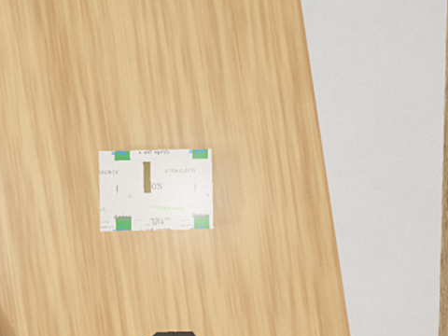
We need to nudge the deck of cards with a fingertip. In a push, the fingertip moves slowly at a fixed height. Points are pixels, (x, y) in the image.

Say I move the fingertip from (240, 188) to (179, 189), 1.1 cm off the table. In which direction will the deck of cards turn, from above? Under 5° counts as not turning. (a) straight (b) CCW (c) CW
a
